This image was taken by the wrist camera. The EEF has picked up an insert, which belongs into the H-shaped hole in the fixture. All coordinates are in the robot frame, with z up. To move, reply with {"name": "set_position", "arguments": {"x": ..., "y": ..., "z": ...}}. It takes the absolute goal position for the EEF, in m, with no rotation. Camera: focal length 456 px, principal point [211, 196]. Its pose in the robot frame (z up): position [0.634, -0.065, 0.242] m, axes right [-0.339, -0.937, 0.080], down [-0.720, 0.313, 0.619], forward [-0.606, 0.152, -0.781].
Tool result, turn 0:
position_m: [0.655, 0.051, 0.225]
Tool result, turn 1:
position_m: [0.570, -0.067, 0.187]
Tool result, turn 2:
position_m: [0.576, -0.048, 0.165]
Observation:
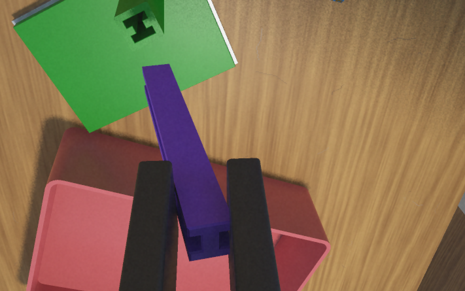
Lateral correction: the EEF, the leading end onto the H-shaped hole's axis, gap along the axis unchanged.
{"name": "set_position", "arguments": {"x": 0.581, "y": -0.043, "z": 0.165}}
